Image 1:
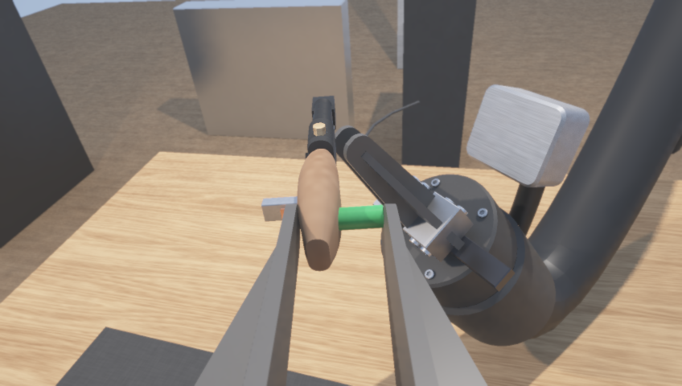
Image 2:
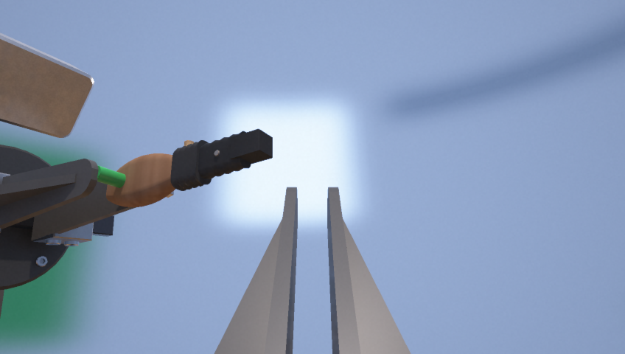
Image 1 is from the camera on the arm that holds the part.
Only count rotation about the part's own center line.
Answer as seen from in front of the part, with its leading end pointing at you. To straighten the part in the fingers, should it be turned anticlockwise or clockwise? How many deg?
4° anticlockwise
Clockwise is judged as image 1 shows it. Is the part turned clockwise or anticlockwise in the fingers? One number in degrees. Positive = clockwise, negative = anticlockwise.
-4
